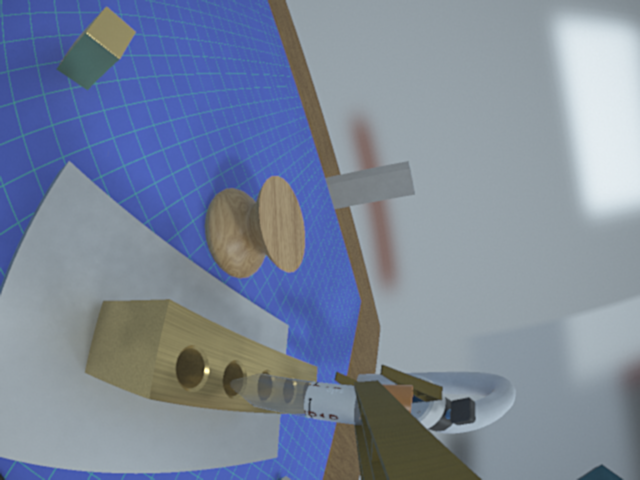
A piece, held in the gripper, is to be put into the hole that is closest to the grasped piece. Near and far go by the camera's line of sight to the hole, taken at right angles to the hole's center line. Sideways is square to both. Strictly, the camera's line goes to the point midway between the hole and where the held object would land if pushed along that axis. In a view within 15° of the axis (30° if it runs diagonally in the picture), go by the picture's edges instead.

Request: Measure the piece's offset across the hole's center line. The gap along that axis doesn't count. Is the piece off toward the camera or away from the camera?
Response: toward the camera
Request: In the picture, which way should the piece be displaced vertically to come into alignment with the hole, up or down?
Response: Up
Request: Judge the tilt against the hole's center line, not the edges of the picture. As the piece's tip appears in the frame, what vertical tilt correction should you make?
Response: Tip tilted down
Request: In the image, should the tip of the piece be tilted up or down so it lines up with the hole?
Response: down
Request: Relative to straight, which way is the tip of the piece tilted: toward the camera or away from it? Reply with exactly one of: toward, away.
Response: toward
